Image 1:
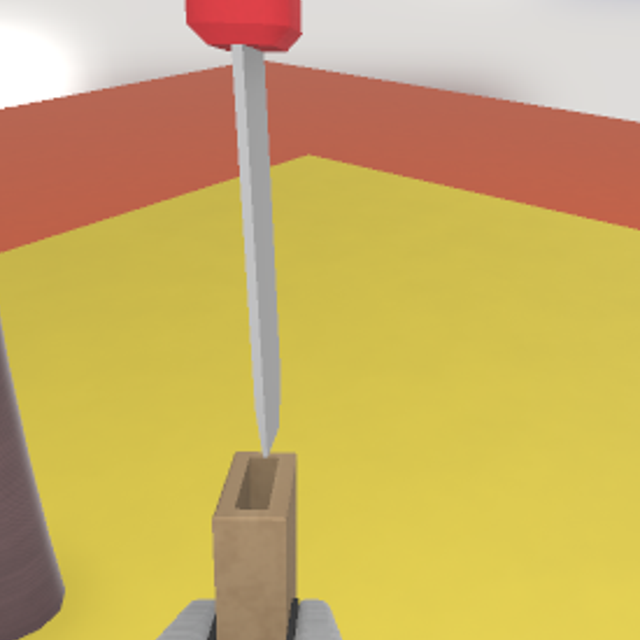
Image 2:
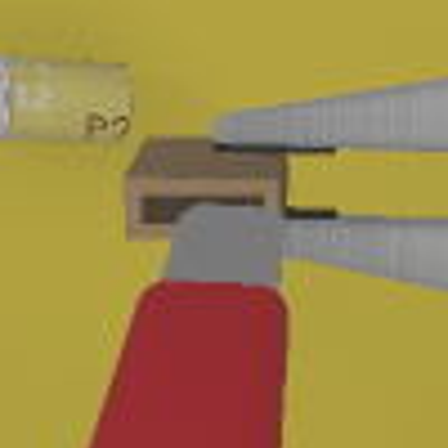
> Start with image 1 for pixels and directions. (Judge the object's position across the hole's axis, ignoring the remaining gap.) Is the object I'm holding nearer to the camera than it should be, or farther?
It's nearer than it should be.
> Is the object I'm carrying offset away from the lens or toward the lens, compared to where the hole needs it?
It's offset toward the lens.
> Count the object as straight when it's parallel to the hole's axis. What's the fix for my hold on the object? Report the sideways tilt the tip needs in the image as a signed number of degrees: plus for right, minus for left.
-2°
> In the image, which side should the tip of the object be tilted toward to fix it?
Left
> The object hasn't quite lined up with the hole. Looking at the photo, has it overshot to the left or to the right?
It has overshot to the right.
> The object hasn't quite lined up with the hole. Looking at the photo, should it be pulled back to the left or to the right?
It should be pulled back to the left.
